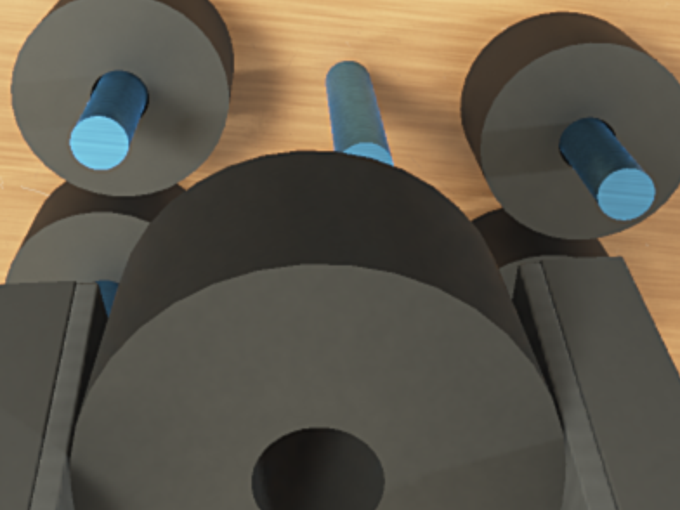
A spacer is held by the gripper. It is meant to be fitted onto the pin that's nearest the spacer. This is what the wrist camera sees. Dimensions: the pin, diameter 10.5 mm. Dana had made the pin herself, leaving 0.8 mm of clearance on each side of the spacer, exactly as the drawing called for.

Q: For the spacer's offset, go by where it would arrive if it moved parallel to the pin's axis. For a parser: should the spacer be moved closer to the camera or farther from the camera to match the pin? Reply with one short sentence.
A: It should be moved farther from the camera.

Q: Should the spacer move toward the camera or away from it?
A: away
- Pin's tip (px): (365, 169)
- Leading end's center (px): (310, 327)
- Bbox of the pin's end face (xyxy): [336, 142, 393, 194]
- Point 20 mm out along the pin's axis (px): (377, 229)
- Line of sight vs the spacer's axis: 38°
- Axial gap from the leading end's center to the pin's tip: 57.8 mm
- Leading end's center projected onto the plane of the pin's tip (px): (299, 113)
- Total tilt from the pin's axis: 0°
